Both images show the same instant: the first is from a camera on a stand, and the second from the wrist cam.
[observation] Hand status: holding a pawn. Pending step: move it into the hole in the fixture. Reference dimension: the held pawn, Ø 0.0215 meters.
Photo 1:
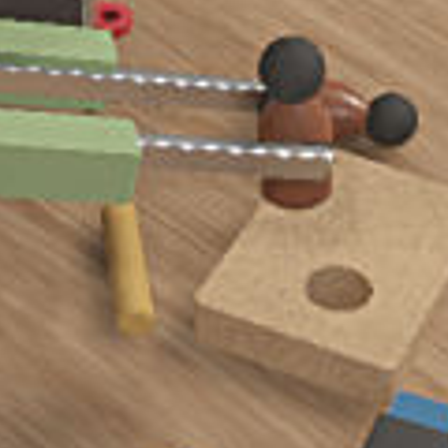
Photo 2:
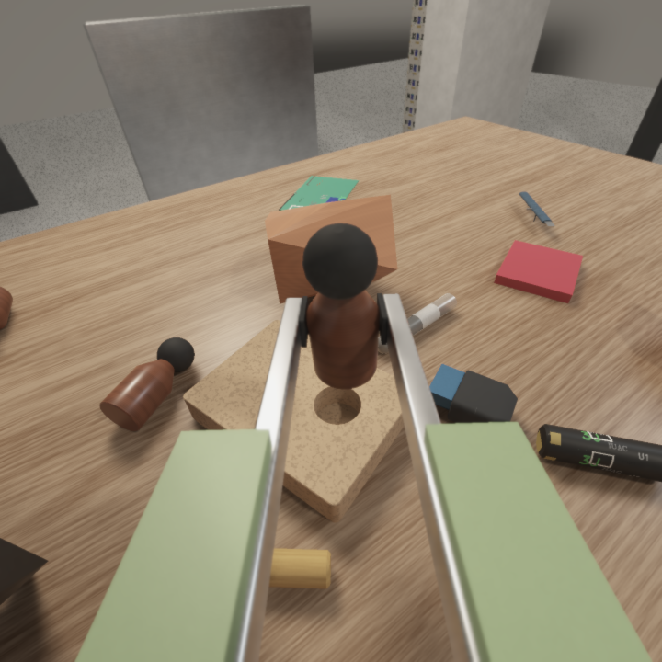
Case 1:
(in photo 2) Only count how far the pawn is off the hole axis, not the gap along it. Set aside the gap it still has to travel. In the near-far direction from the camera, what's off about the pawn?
It's too near the camera.
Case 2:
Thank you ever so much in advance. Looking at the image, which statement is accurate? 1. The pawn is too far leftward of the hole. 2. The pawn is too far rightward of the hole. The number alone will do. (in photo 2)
2
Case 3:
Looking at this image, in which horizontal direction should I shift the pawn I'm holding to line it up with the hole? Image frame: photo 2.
To the left.
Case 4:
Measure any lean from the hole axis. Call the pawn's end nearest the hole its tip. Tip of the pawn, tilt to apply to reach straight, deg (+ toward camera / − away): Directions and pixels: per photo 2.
5°
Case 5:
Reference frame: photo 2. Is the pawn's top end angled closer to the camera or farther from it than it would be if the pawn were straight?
It's angled closer to the camera.
